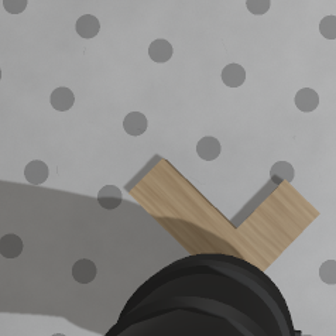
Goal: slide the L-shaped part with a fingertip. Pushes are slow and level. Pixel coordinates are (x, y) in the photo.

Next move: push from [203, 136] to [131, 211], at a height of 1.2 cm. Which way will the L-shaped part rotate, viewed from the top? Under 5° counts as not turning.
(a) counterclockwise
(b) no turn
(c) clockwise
a
